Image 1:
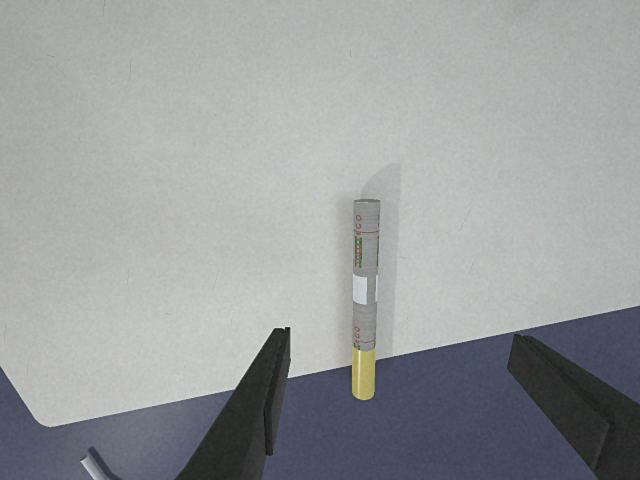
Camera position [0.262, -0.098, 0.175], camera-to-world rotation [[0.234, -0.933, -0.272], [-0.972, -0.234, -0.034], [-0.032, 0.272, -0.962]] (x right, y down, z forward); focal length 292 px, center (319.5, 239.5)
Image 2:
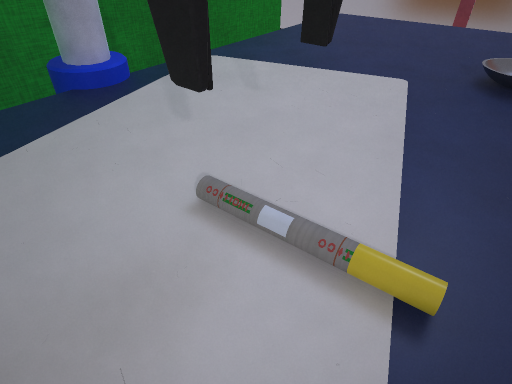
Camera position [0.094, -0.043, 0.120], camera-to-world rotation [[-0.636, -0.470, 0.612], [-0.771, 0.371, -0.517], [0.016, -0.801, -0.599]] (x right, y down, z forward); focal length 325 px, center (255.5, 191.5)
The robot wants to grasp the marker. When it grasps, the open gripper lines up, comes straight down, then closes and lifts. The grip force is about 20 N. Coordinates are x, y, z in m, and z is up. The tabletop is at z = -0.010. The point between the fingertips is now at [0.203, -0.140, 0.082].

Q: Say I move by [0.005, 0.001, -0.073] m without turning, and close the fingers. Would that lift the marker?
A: No

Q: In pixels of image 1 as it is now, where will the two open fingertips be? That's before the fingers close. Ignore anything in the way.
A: [305, 262] and [438, 265]

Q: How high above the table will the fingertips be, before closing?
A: 0.019 m

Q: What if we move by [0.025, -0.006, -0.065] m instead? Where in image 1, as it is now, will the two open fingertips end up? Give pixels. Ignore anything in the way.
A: [324, 237] and [468, 240]

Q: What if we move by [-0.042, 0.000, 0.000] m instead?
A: [269, 429] and [466, 437]

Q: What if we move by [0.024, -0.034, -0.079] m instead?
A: [368, 244] and [501, 247]

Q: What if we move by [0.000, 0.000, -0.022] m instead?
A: [297, 313] and [479, 319]

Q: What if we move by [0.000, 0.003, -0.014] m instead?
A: [287, 320] and [481, 326]

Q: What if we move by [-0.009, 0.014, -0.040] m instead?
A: [270, 305] and [429, 309]

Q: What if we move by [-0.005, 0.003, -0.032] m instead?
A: [291, 310] and [459, 315]
